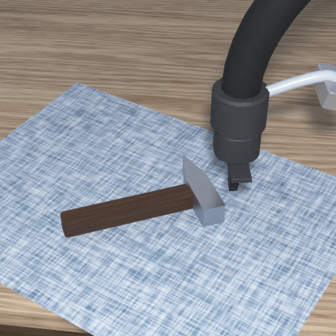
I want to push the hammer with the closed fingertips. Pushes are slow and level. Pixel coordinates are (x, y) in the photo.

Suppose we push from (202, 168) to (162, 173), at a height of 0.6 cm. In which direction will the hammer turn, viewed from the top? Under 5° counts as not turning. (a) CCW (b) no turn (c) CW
a
